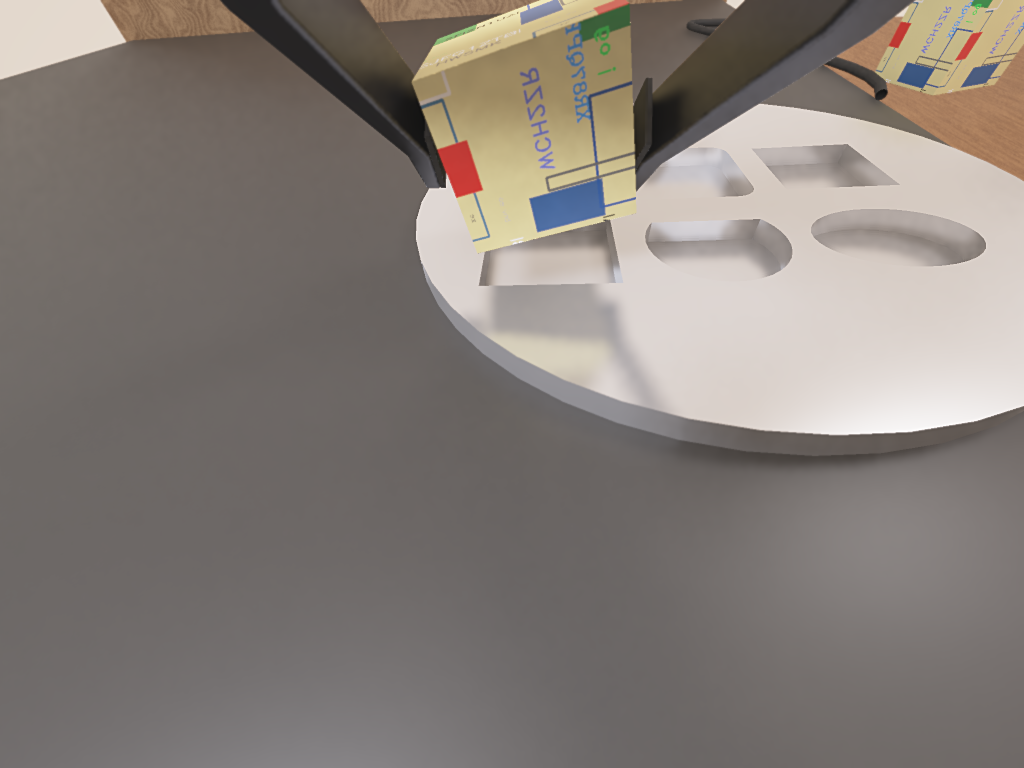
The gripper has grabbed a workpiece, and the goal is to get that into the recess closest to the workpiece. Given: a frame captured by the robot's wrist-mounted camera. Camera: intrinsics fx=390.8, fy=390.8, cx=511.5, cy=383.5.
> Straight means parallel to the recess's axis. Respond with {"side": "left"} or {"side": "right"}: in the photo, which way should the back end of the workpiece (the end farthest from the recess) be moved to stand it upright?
{"side": "right"}
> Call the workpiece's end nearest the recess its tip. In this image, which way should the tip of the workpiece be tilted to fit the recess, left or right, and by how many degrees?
Left, 12 degrees
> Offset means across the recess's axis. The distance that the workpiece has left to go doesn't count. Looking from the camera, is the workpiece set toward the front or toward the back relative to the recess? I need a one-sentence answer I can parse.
It is set toward the front.
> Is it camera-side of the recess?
Yes.
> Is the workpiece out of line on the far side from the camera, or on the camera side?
On the camera side, 5.7 mm.
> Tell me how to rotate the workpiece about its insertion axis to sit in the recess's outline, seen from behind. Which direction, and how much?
Clockwise, 3 degrees
